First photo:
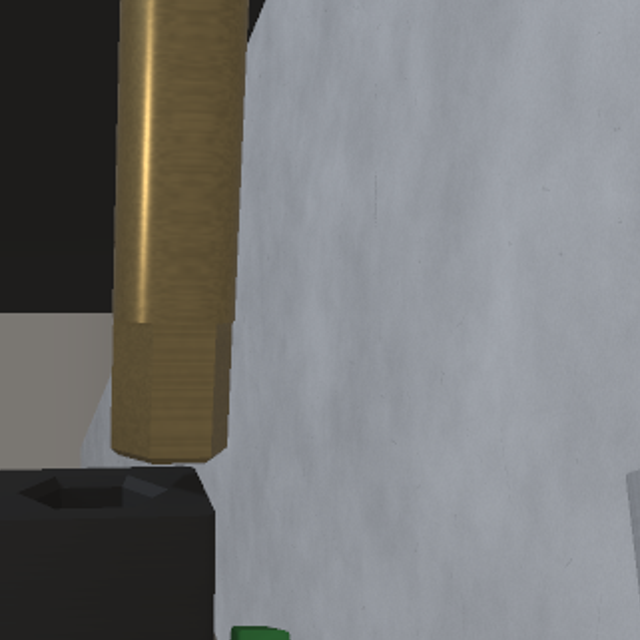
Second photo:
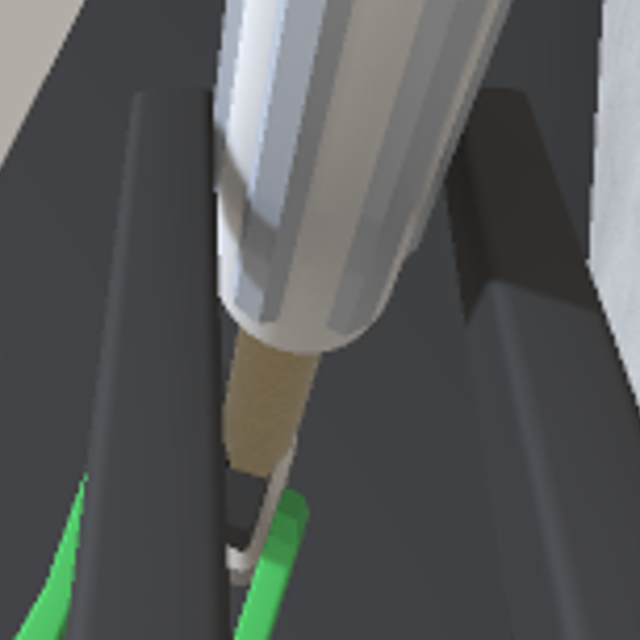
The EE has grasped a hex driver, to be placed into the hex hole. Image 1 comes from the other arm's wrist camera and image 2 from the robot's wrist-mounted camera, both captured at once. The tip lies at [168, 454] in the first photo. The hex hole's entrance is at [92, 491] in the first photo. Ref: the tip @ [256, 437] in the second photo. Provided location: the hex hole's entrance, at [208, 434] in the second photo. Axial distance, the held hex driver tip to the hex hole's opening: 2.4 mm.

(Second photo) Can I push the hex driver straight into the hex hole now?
Not yet. Swing the hex driver's back end 2° left, pivoting on its tip. Twist it 7° clockwise, as seen from its back end. Shift the hex driver 6 mm left and 1 mm up in the image. Then guide it straight in.
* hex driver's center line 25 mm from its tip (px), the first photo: [180, 102]
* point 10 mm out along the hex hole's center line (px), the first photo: [90, 354]
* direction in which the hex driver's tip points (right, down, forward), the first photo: [-0.02, 0.98, 0.20]
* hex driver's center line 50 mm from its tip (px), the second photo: [290, 298]
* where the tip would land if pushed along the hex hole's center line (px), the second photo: [255, 443]
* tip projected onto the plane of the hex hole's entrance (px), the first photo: [169, 485]

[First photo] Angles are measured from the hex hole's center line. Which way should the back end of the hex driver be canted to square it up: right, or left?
It should be canted left.

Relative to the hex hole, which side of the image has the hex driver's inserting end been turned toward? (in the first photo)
Left
